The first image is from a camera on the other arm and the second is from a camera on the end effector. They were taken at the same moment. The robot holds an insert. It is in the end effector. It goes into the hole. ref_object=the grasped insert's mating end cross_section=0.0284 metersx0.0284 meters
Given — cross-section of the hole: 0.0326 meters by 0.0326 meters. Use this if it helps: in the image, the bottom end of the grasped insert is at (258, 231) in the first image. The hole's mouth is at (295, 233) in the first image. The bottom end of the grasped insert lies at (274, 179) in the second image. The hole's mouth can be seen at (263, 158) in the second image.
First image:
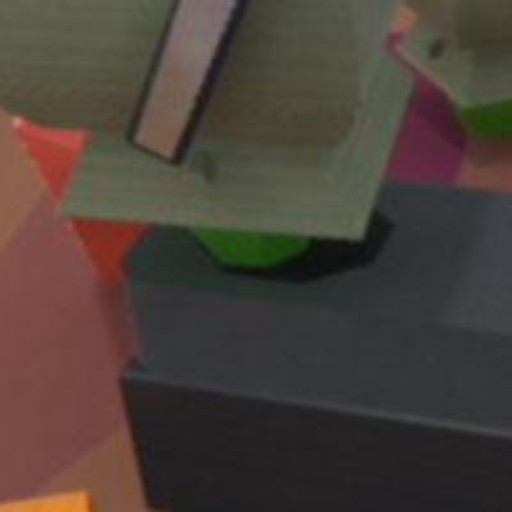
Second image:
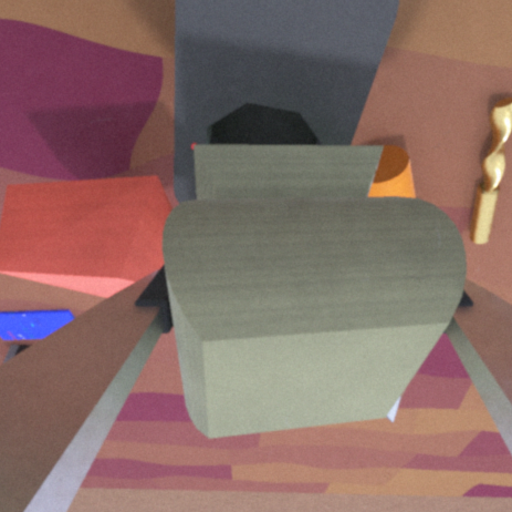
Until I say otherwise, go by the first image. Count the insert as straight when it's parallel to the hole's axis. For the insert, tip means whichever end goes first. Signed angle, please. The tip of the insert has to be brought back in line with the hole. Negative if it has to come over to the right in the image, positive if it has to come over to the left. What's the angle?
3°
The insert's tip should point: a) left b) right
a
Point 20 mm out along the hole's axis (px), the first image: (285, 119)
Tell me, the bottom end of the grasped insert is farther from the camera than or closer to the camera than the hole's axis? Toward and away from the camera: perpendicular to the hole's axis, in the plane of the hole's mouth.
Closer
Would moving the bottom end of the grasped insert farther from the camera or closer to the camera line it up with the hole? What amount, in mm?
Farther, 2 mm
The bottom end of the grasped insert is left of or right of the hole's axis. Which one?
Left
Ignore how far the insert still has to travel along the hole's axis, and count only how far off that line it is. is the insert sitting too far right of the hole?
no
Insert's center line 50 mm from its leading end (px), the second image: (302, 326)
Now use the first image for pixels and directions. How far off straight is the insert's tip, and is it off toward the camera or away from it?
9°, away from the camera
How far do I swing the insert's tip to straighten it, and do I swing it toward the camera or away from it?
9°, toward the camera
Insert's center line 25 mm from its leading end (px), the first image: (234, 96)
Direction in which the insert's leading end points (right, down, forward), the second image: [-0.16, -0.77, 0.62]
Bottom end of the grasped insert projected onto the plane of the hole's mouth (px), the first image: (259, 240)
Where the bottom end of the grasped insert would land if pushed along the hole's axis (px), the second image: (274, 175)
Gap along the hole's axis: 2 mm
